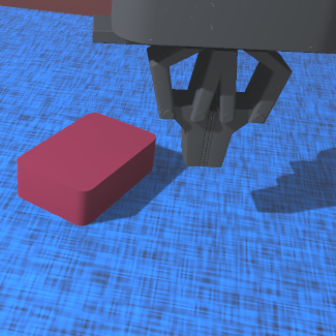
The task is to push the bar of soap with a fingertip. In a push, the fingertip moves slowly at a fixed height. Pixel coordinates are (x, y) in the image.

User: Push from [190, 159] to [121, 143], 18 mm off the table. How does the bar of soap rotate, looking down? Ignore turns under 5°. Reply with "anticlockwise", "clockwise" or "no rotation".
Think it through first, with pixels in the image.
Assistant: In the image, it goes mostly left.
The center of mass is at [88, 164]. Projected to the push's height, it's at [89, 155].
The push's line passes above the center of mass.
Pushing left, above the center of mass, turns it counterclockwise.
Answer: anticlockwise
